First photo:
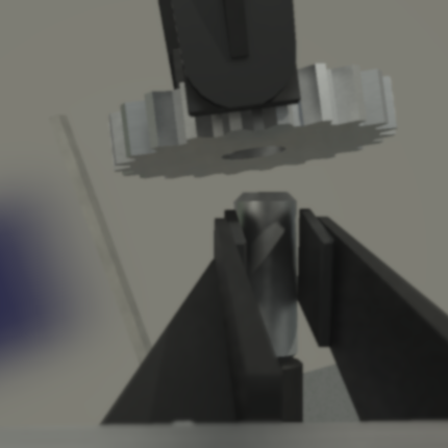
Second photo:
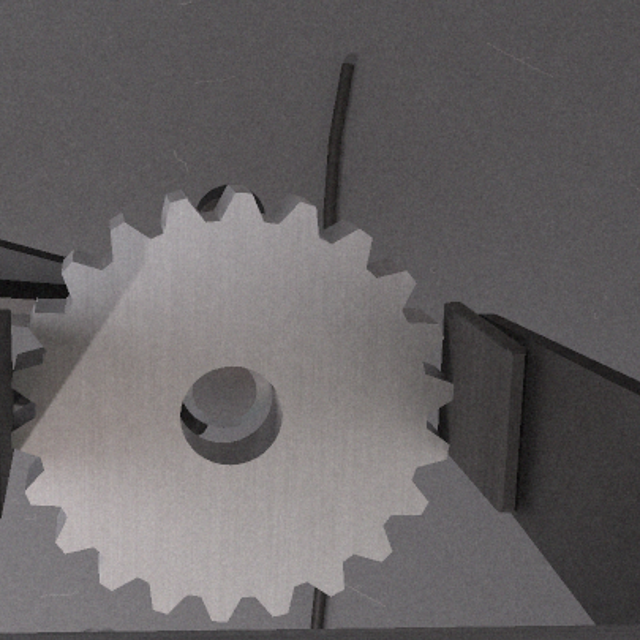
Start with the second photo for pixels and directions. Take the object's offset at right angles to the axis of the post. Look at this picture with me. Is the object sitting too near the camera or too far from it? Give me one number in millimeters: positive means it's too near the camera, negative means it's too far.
+2.2 mm

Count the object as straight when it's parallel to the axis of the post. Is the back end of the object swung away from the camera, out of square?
No

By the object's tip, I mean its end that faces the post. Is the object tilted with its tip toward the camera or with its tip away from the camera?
It's tilted 6° with its tip away from the camera.

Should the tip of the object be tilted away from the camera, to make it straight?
No

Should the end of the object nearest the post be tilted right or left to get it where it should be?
right

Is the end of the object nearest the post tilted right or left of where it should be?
left

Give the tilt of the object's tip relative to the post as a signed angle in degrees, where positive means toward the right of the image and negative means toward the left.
-6°
